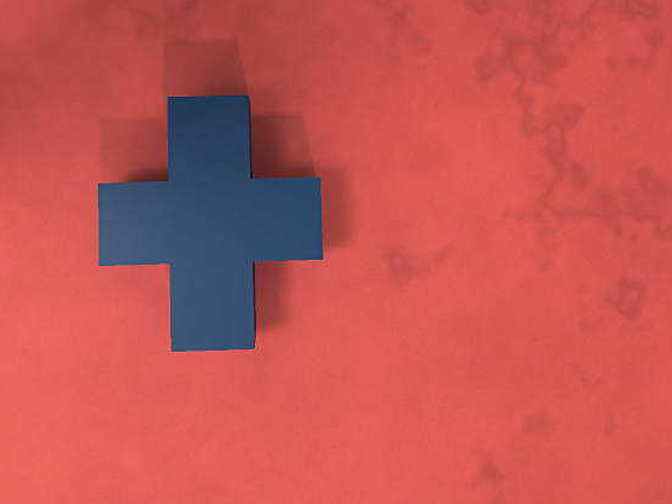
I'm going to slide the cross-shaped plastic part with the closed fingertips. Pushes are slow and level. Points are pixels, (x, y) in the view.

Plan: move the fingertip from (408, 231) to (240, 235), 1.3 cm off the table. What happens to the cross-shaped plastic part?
It slides, and turns clockwise by about 15° (seen from above).
